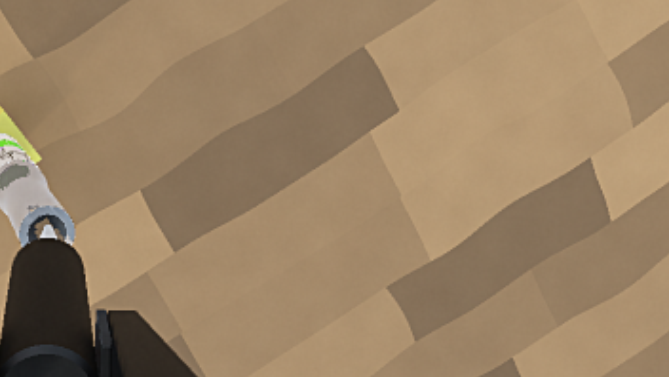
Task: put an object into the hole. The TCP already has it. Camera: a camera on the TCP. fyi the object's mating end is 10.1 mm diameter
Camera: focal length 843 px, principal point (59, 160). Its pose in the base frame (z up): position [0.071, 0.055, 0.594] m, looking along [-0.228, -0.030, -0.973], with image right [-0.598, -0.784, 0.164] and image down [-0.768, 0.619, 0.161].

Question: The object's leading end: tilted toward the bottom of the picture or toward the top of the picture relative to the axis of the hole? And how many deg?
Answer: up, 1°
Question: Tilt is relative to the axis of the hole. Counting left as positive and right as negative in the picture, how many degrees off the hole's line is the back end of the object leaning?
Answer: 9°
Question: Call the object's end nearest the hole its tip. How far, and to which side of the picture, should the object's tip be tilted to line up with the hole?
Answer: 9° to the left
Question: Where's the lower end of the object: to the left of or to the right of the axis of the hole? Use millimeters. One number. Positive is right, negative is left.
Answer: 0.3
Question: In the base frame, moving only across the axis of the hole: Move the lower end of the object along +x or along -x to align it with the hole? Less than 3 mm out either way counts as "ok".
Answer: ok
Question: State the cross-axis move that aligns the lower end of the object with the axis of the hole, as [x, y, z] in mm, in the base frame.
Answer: [-1.1, 1.2, 0.0]
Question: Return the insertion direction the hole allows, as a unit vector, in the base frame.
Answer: [0.00, 0.00, -1.00]
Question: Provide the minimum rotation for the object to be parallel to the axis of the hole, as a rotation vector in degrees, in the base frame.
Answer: [7, -5, 0]
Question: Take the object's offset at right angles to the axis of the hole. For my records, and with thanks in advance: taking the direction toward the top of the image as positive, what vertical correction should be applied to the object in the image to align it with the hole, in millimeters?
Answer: -1.6 mm
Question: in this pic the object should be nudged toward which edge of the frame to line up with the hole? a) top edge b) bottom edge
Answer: b
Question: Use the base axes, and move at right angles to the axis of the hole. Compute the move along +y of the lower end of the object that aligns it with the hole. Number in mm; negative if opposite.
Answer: 1.2
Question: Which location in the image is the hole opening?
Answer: (47, 233)
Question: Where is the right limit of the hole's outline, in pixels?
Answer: (66, 232)
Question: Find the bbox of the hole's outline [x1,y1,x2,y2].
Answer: [27, 214, 66, 252]
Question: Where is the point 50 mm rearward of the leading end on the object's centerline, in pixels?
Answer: (47, 288)
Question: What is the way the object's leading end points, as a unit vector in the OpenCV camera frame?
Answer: [-0.01, -0.17, 0.98]
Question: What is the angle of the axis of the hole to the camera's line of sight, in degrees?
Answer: 17°
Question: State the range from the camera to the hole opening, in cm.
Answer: 22.8 cm
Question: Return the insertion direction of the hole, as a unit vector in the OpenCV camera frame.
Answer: [-0.16, -0.16, 0.97]
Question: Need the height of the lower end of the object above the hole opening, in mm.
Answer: 0.3 mm
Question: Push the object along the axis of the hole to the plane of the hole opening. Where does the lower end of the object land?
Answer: (48, 227)
